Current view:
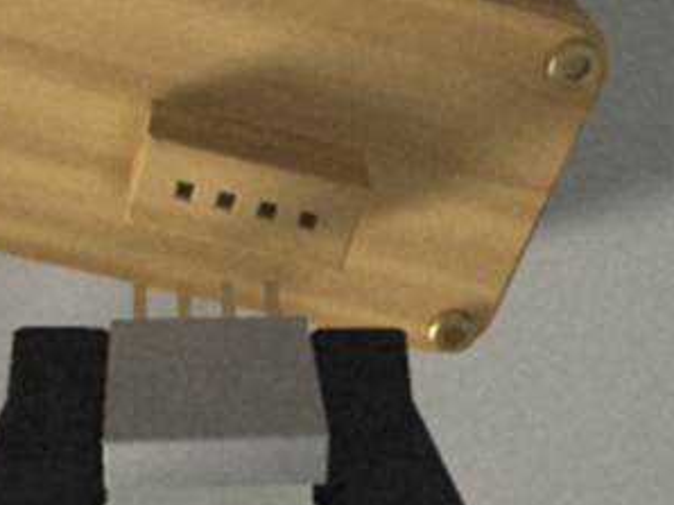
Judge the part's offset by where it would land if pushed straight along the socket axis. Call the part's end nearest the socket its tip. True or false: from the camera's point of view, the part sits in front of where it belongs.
False
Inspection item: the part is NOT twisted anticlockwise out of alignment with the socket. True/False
False
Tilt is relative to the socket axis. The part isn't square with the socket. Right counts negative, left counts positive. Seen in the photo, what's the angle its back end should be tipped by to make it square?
2.3°
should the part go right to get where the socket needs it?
yes
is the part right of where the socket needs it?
no
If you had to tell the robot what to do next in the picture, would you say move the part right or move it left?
I'd say move it right.
